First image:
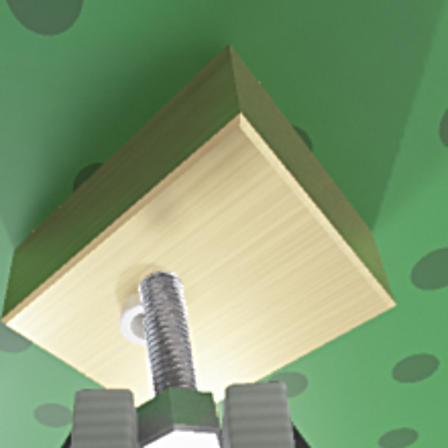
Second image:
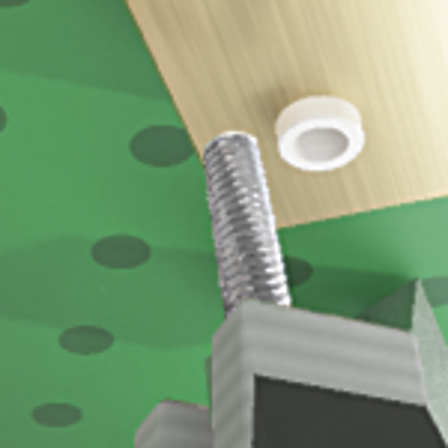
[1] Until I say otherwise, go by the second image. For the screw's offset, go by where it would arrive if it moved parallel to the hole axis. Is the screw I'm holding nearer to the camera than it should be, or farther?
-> It's nearer than it should be.
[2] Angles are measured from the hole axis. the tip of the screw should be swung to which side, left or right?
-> right
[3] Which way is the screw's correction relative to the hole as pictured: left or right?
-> Right
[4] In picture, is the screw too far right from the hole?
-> No
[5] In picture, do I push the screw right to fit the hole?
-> Yes
